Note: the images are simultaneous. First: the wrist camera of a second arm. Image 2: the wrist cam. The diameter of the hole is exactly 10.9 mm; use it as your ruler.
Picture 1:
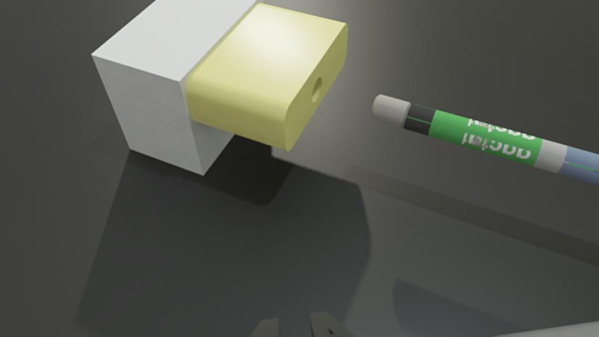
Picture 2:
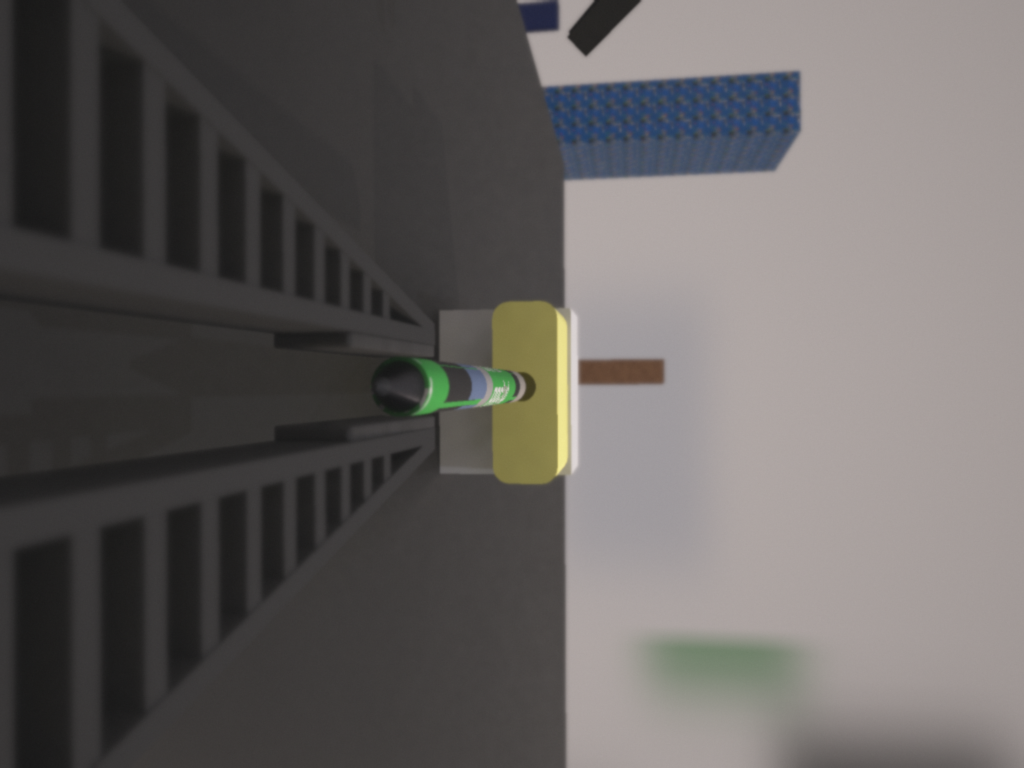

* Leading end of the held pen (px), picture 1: (374, 106)
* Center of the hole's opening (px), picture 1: (317, 89)
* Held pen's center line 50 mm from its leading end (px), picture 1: (501, 142)
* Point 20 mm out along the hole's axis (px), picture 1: (362, 102)
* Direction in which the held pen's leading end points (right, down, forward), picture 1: [-0.91, -0.31, 0.28]
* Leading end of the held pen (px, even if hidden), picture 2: (510, 386)
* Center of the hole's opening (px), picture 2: (521, 386)
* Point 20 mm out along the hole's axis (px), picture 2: (512, 386)
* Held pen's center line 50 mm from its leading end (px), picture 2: (481, 386)
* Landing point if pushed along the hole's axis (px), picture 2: (520, 386)
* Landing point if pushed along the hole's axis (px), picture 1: (316, 90)

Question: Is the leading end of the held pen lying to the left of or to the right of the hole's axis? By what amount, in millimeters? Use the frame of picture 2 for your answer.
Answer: 0 mm
